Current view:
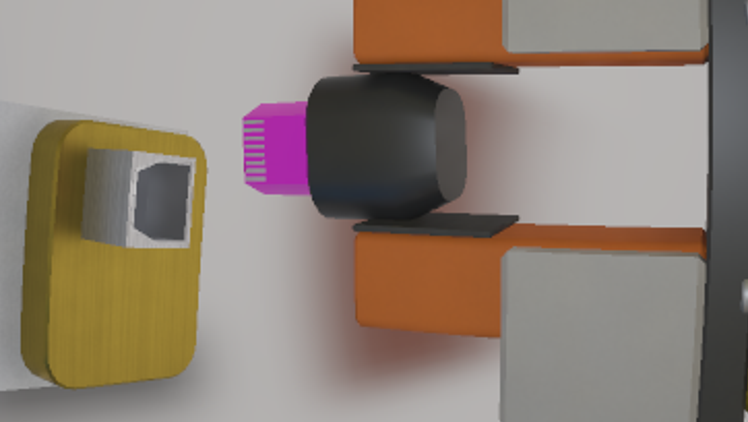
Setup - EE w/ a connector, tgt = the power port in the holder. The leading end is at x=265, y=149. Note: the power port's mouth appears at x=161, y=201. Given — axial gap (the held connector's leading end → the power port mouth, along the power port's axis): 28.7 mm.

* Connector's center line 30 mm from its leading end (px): x=446, y=144
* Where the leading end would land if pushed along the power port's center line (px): x=147, y=143

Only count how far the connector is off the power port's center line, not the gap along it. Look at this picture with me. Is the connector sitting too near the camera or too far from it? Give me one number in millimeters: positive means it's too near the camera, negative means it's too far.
+4.3 mm

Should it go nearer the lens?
No

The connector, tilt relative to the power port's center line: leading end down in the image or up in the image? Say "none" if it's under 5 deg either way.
none

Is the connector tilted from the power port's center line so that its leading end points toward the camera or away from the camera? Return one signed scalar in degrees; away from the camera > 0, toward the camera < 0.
-8

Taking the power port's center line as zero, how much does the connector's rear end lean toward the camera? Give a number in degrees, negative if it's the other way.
-8

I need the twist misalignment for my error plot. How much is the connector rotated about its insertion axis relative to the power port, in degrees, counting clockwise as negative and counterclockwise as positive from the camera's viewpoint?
8°

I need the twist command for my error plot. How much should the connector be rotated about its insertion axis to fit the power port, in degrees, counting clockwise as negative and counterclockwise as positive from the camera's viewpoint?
-8°
